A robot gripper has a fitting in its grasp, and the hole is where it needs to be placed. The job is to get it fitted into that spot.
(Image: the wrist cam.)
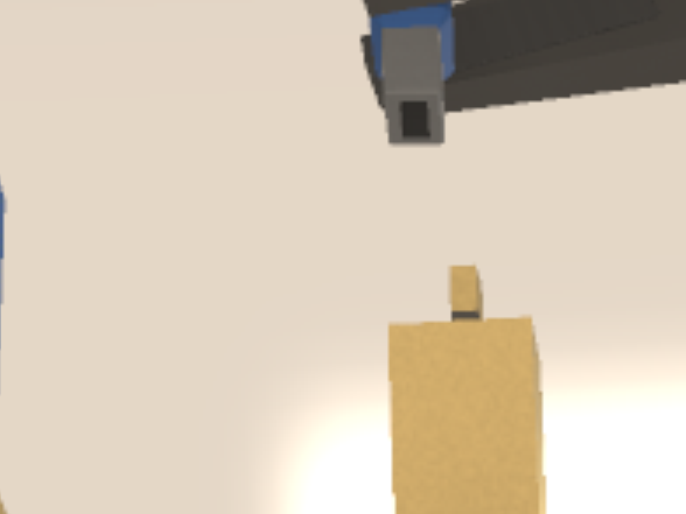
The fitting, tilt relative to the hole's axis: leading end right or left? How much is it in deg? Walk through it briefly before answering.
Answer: Leading end at [465, 274]
20 mm back along its center line: [472, 446]
If it were straight, that would be at [472, 437]
The difference has a component of 0.3 px right
At about 8.97 px/mm, that's 0.3 / 8.97 = 0.0 mm
Its tail end leans asin(0.0 / 20) = 0° that way
Answer: 0°
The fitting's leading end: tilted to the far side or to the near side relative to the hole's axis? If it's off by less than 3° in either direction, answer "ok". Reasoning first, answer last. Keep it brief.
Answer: Leading end at [465, 274]
20 mm back along its center line: [472, 446]
If it were straight, that would be at [472, 437]
The difference has a component of 12.6 px to the far side
At about 3.31 px/mm, that's 12.6 / 3.31 = 3.8 mm
Its tail end leans asin(3.8 / 20) = 11° that way, so its leading end points to the near side
Answer: Near side
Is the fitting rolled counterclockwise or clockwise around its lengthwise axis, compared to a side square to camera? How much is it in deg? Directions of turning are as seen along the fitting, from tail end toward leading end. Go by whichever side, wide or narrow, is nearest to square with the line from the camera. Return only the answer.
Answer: Counterclockwise, 5°
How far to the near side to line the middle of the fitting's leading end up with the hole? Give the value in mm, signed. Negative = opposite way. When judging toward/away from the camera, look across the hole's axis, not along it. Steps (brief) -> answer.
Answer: Leading end at [465, 274], hole at [414, 120]
Gap along the axis ≈ 23.6 mm
Pushed straight in, it lands at [459, 97]
Its miss has a component of 22.6 px to the near side
Scale that way ≈ 4.84 px/mm
Offset = 22.6 / 4.84 = 4.7 mm
Answer: -4.7
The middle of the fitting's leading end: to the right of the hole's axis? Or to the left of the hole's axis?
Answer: Right
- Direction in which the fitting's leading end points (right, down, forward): [-0.04, -0.99, 0.11]
